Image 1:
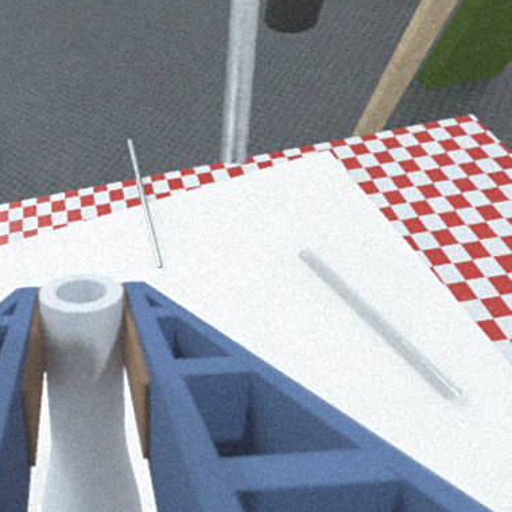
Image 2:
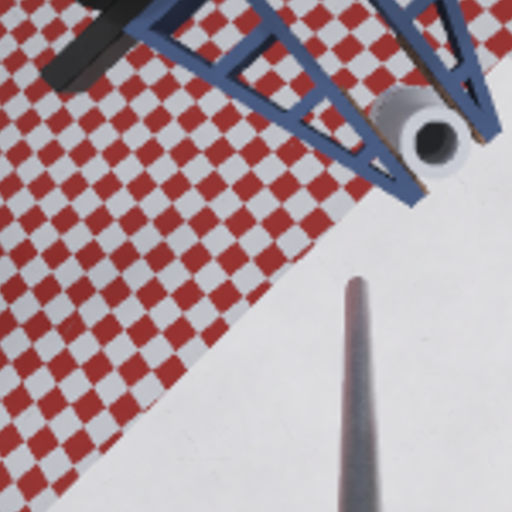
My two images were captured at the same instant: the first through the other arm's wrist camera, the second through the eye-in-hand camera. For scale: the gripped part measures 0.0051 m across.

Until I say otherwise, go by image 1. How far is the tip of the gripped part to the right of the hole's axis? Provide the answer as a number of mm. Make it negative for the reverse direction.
+29.0
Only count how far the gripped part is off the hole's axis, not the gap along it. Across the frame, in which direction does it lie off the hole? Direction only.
right
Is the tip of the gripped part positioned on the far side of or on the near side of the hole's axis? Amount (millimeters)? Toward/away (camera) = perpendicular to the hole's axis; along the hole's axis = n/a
Far side, 16.3 mm
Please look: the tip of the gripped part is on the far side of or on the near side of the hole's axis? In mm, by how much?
Far side, 16.3 mm
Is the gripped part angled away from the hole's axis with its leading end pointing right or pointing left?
Left
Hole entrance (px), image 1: (81, 290)
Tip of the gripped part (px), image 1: (232, 161)
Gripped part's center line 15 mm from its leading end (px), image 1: (238, 84)
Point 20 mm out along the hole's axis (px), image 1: (75, 187)
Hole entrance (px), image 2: (436, 143)
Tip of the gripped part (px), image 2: (357, 288)
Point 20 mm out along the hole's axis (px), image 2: (445, 149)
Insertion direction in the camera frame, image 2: [-0.05, -0.29, 0.96]
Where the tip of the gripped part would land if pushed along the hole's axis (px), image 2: (356, 269)
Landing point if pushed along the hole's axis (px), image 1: (227, 261)
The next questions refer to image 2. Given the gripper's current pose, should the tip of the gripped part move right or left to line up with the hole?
Right
